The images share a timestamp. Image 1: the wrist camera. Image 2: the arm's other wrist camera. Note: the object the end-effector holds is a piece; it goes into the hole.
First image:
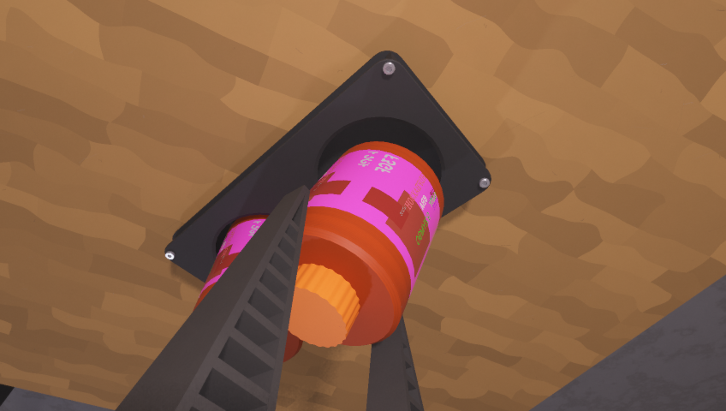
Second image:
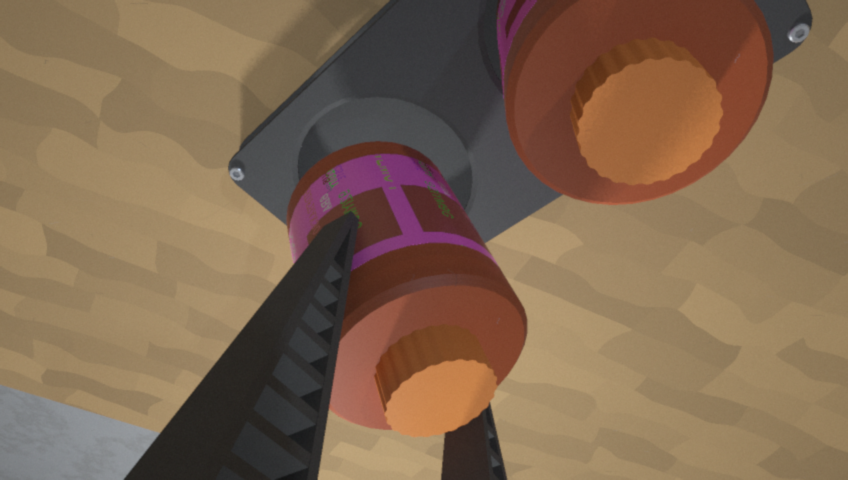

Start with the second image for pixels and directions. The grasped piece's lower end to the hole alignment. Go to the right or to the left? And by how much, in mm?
2.7 mm right

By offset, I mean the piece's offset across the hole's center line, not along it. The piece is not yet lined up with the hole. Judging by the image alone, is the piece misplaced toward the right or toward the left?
Toward the left

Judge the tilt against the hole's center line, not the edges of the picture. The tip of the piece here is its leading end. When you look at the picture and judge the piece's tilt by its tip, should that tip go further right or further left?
The tip should go further right.

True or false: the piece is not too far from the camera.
False
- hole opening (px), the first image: (379, 178)
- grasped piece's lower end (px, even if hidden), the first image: (386, 193)
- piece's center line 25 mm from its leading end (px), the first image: (369, 221)
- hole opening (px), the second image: (384, 181)
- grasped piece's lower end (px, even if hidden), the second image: (369, 212)
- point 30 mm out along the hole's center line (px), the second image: (373, 226)
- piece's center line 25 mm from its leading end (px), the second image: (385, 253)
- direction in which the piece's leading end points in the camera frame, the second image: [-0.29, -0.59, 0.75]
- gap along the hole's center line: 18.2 mm
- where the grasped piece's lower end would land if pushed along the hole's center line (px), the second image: (376, 185)
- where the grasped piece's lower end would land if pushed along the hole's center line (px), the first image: (385, 174)

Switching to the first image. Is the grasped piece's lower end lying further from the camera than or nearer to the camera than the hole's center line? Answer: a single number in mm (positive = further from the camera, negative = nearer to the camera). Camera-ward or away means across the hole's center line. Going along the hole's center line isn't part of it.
-2.0

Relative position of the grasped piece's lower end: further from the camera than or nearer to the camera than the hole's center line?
nearer
